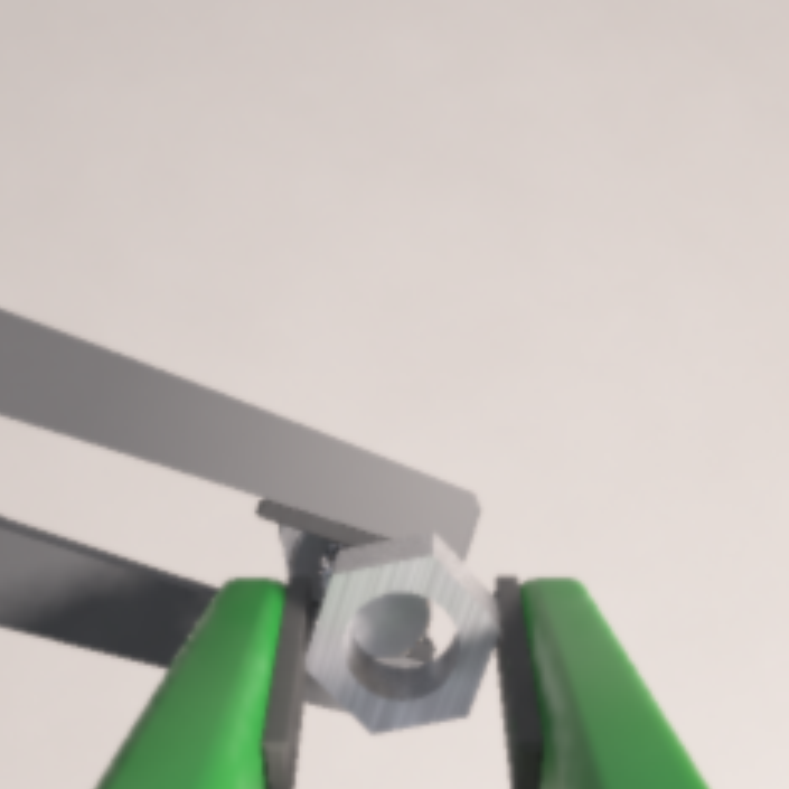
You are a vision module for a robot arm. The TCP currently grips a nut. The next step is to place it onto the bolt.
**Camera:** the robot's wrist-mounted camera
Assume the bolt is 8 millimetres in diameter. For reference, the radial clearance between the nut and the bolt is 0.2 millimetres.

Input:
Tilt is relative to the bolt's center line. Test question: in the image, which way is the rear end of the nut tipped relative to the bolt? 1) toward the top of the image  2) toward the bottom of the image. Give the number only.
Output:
2
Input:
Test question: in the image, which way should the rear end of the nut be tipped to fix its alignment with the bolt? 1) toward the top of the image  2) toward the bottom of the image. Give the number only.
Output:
1
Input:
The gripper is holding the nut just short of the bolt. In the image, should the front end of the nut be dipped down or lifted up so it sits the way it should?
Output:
down
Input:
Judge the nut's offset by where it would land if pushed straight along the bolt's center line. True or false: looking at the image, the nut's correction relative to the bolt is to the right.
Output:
False
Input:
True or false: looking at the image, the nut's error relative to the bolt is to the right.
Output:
True
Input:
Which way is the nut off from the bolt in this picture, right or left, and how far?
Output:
Right, 1.3 mm
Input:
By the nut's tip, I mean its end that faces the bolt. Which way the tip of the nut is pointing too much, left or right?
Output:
It points too much to the right.
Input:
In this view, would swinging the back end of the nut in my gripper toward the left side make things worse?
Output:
Yes
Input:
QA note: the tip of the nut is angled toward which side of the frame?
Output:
Right
